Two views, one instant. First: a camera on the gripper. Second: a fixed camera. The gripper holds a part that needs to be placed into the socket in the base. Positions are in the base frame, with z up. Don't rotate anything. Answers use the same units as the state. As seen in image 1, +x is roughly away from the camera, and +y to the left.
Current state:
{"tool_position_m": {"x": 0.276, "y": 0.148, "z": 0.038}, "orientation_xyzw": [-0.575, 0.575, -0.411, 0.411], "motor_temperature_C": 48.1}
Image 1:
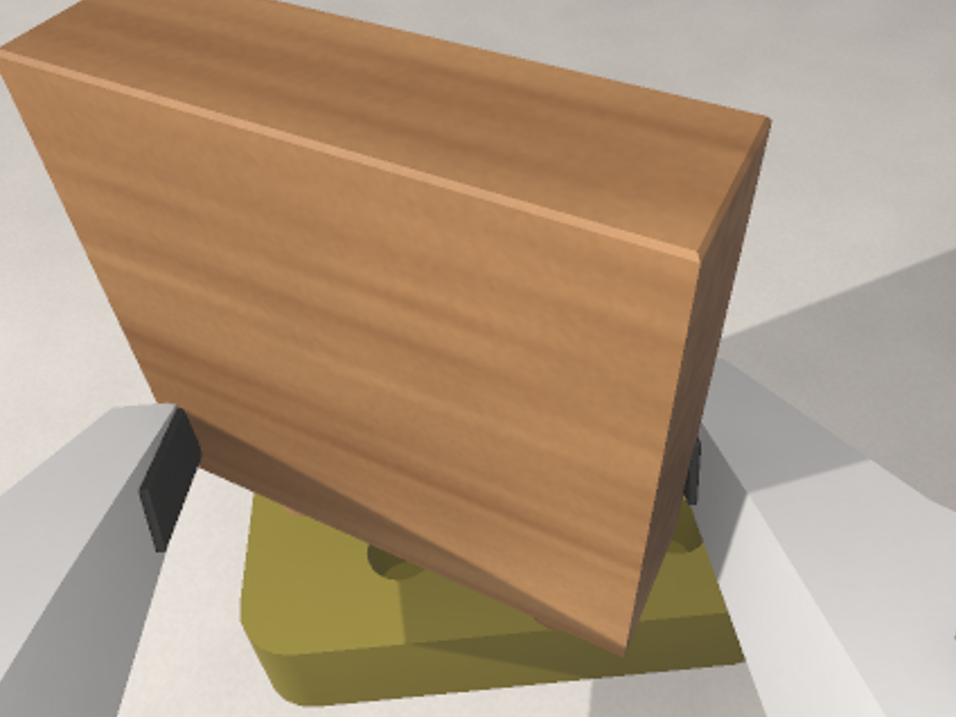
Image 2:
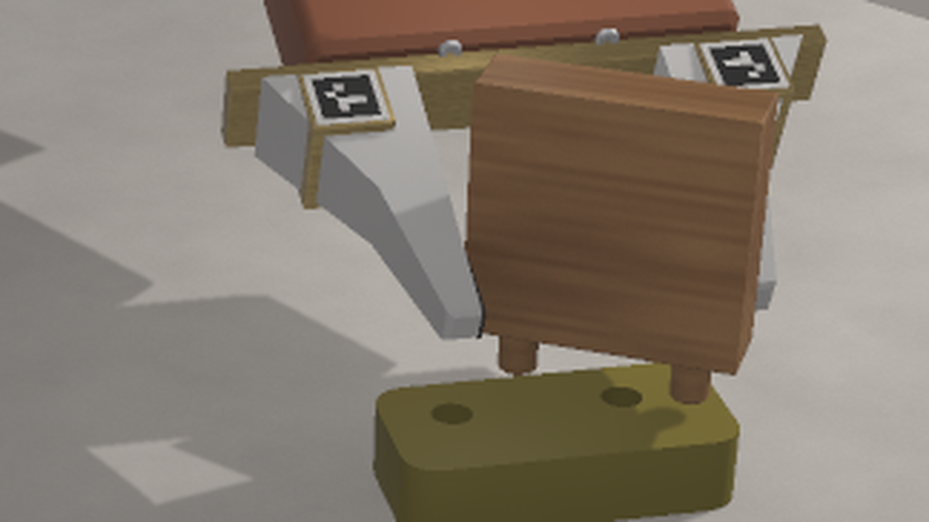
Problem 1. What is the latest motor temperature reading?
48.1 C
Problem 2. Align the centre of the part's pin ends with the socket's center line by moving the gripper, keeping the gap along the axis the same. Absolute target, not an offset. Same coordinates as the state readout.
{"x": 0.277, "y": 0.134, "z": 0.038}
